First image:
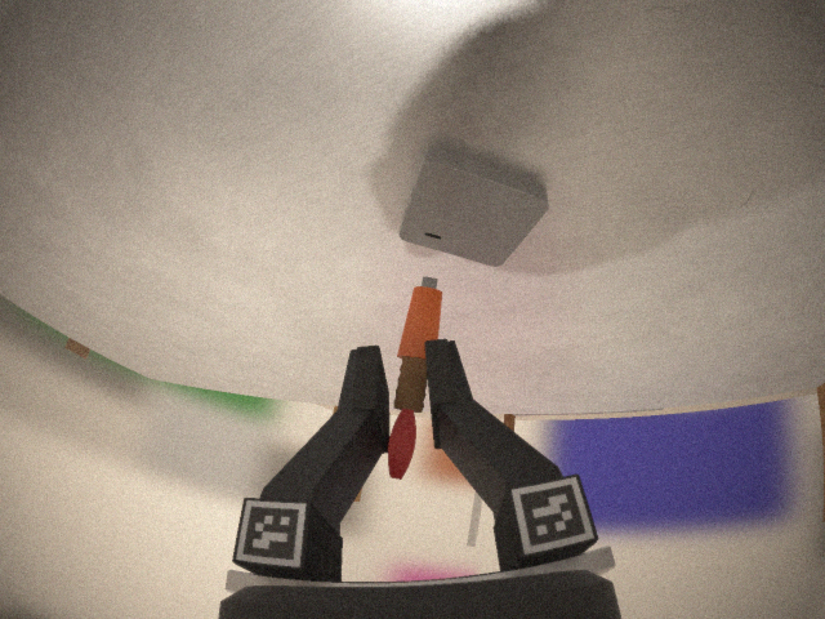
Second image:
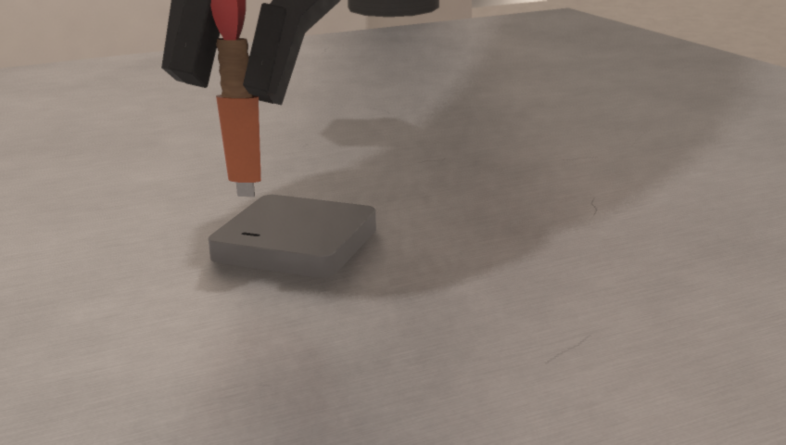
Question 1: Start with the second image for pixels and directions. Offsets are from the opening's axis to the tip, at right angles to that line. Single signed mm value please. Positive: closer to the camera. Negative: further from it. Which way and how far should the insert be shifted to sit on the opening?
-5.6
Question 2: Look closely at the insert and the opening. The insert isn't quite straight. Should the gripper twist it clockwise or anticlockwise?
clockwise
